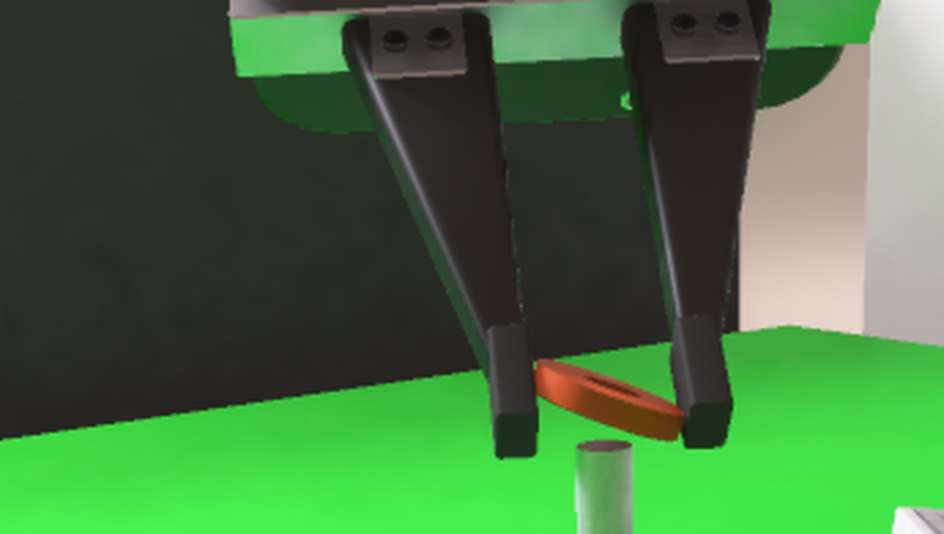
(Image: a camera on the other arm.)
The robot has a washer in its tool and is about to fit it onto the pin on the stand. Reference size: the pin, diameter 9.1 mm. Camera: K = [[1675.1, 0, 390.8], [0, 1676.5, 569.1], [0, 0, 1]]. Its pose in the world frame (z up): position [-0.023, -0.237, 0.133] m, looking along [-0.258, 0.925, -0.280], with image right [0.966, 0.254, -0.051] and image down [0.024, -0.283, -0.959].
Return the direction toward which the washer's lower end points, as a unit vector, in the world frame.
[-0.35, -0.10, -0.93]
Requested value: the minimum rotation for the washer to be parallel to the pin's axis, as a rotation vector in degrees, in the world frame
[6, -21, 0]
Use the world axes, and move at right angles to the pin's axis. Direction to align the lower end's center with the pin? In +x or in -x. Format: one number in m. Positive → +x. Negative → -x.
0.001
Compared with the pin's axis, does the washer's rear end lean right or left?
right
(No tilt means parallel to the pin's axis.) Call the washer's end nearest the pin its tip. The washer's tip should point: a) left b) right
b
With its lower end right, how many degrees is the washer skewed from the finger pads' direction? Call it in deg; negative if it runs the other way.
-21.6
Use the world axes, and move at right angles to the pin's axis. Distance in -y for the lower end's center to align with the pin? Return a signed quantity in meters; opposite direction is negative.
0.002
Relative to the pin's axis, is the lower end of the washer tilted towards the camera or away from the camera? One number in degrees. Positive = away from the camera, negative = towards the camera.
-3.4
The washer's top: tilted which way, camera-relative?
Away from the camera.
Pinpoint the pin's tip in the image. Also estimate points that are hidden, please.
(603, 445)
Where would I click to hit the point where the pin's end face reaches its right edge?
(632, 444)
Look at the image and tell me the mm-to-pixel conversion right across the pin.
6.3
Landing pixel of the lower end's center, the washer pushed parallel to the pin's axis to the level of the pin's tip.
(602, 442)
